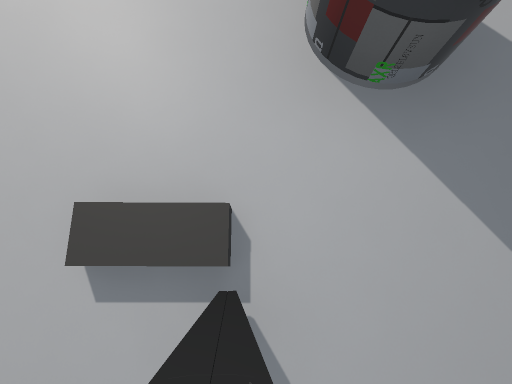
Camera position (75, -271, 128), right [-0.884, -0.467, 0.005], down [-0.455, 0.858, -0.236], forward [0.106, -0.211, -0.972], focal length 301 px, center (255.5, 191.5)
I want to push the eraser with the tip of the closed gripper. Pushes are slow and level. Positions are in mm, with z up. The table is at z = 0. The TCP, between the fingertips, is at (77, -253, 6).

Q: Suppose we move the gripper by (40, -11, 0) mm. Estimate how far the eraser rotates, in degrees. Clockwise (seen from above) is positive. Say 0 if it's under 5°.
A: -20

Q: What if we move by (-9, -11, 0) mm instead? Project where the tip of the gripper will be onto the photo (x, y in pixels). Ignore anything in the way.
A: (263, 293)

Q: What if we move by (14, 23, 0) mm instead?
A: (164, 348)

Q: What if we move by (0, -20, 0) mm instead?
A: (253, 259)

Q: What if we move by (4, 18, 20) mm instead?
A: (183, 365)

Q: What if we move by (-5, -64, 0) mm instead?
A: (313, 171)
